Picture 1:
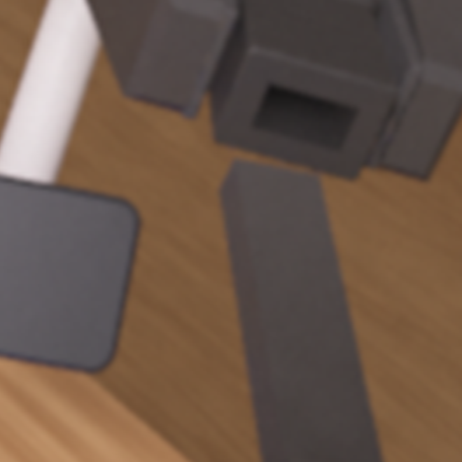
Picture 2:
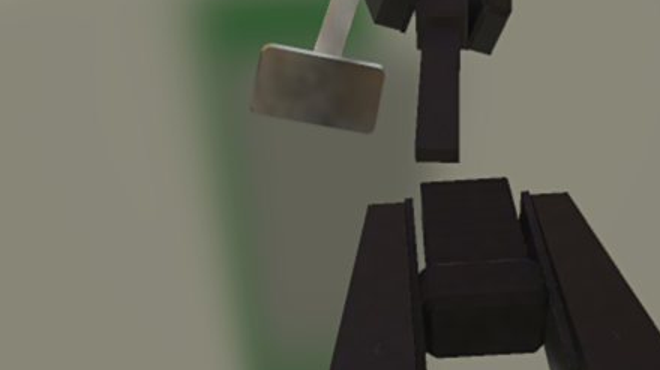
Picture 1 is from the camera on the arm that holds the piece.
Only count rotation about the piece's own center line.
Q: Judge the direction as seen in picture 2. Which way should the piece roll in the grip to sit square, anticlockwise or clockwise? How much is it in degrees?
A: clockwise, 22 deg
